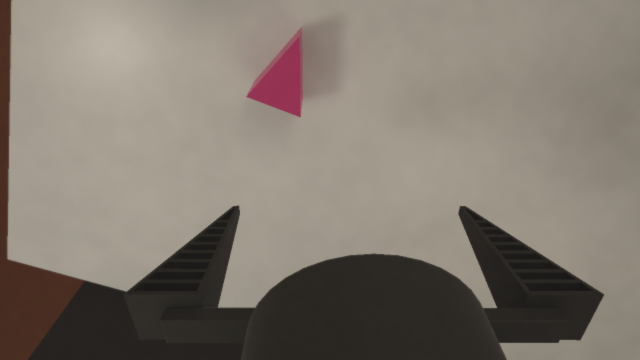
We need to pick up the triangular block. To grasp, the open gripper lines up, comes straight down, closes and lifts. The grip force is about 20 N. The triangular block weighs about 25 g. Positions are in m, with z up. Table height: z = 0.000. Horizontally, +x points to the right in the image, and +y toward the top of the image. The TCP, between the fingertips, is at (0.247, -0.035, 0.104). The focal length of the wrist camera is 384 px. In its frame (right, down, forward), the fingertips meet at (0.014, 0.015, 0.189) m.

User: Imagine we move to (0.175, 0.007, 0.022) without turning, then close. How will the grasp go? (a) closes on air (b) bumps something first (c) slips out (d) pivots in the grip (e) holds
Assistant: e
